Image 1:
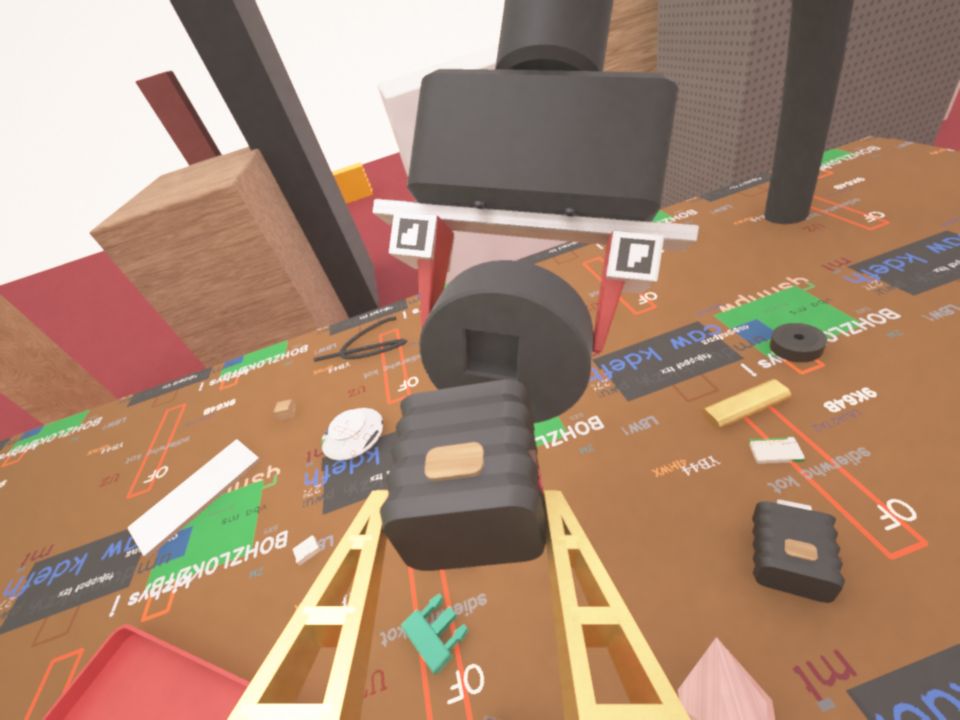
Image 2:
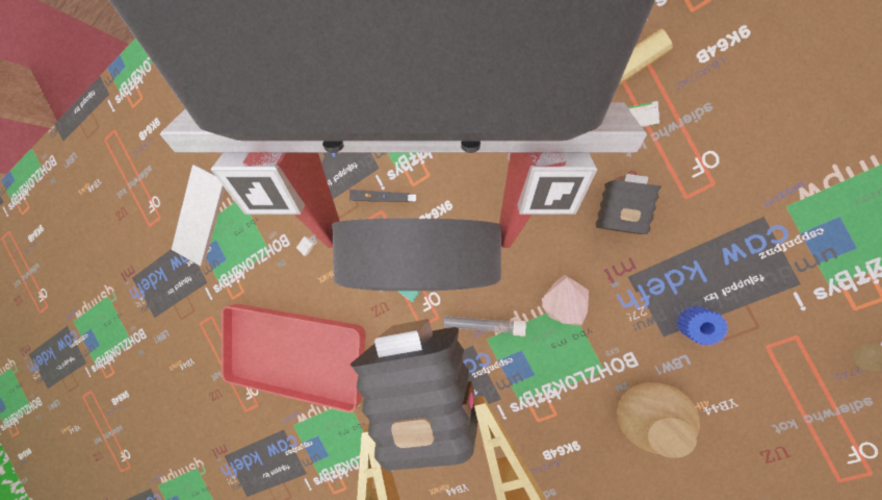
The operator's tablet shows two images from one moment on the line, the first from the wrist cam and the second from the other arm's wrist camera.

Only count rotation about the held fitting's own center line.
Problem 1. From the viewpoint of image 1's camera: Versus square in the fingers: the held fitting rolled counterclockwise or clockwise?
counterclockwise
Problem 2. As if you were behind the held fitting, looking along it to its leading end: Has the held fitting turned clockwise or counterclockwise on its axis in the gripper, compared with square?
counterclockwise
